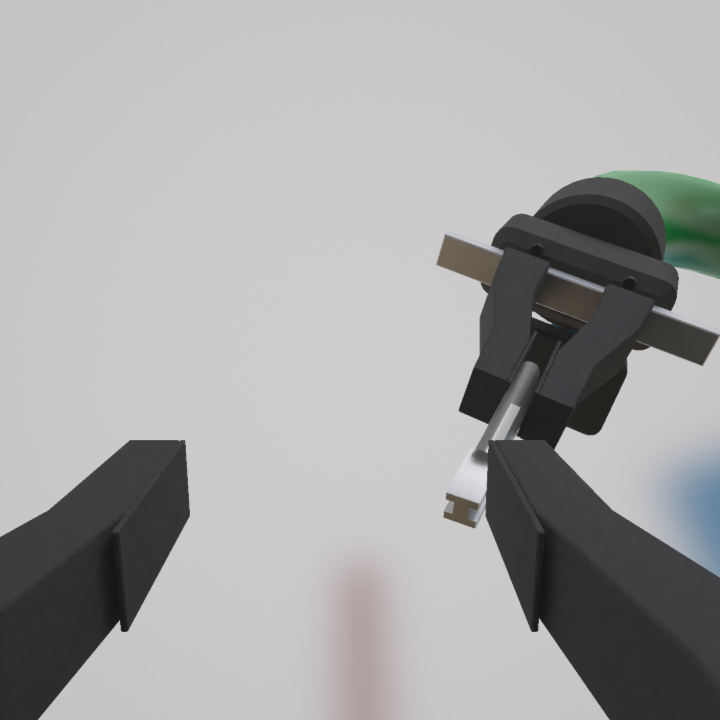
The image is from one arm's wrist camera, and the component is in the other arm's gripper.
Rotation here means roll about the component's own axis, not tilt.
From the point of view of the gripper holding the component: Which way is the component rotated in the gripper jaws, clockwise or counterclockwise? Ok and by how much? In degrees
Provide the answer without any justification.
9.6 degrees clockwise

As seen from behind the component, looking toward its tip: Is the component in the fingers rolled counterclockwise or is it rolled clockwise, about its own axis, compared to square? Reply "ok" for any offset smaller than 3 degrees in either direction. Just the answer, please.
Clockwise

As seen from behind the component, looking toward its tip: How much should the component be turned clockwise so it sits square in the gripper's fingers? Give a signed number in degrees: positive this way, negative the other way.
-9.6

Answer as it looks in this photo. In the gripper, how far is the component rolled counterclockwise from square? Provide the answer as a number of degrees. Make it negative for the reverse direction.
9.6
